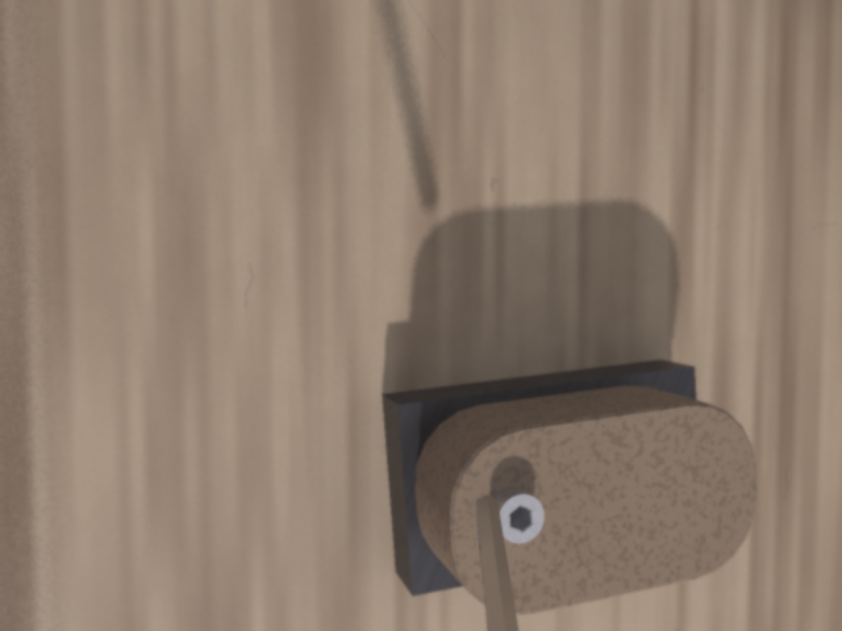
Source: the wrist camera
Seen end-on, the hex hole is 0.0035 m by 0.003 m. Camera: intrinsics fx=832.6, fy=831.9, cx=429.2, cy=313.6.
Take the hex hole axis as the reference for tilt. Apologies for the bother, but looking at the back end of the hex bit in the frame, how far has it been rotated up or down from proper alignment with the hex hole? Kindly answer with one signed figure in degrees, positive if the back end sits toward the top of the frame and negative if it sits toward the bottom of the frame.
-8°
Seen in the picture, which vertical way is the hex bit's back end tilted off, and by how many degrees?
Down, 8°
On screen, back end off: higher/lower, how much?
Lower, 8°
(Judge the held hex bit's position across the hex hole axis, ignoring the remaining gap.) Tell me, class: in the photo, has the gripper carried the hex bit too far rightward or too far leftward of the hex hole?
It has carried it too far leftward.
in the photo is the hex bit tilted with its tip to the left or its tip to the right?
right
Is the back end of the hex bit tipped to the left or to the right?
left
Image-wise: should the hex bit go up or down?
Down
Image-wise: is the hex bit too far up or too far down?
Too far up
